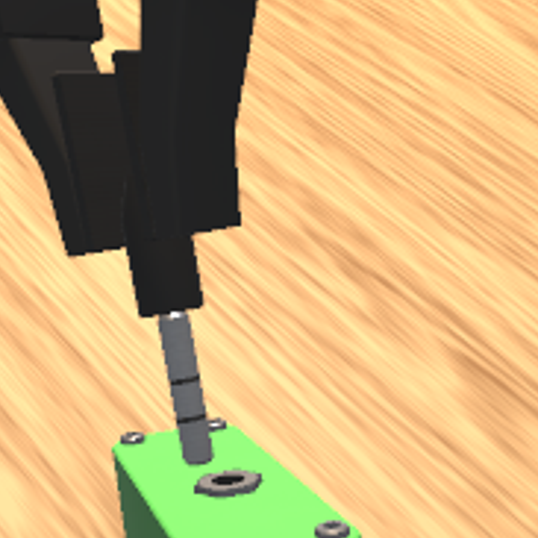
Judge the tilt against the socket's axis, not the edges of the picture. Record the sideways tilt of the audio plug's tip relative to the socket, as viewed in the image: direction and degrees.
Right, 4.0°

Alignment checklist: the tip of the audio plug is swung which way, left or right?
right

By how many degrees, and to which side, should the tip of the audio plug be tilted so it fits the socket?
4.0° to the left

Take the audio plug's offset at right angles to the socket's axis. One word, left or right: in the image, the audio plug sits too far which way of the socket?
left

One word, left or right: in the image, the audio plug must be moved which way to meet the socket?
right

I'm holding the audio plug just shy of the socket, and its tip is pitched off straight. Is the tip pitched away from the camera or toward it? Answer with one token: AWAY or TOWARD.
TOWARD

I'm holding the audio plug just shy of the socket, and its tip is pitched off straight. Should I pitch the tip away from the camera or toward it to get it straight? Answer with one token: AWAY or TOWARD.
AWAY

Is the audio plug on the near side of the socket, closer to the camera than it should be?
No

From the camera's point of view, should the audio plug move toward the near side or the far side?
Toward the near side.

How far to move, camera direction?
4.1 mm toward the camera.
